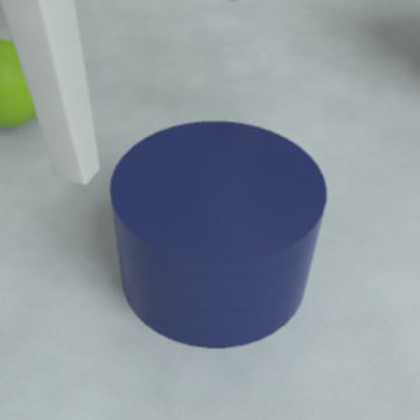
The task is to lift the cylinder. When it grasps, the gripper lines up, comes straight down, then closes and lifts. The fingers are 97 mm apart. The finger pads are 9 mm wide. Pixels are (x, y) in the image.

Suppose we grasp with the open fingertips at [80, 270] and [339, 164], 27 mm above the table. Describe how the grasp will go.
It's held firmly, and lifts cleanly.
